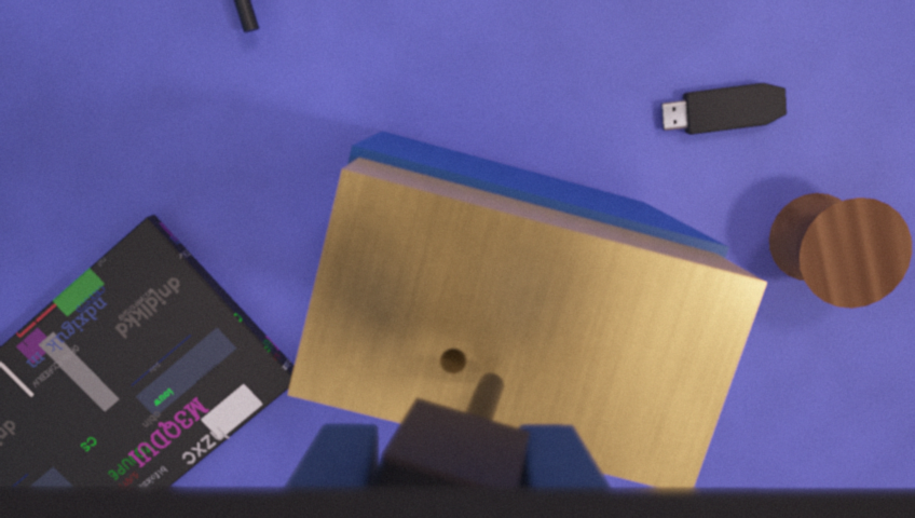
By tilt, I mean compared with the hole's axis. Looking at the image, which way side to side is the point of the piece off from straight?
Right
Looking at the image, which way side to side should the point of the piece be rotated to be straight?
Left
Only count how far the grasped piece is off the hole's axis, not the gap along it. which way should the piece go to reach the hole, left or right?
left
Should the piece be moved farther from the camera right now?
No
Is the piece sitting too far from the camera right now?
Yes
